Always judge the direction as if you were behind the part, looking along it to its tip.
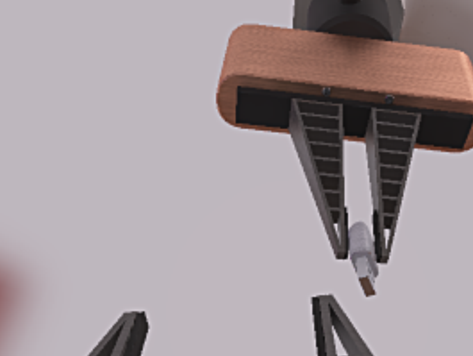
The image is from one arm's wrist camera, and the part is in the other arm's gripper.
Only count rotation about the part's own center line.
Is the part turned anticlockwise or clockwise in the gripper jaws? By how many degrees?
Clockwise, 28.0°
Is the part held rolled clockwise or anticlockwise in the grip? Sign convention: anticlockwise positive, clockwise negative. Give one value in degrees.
-28.0
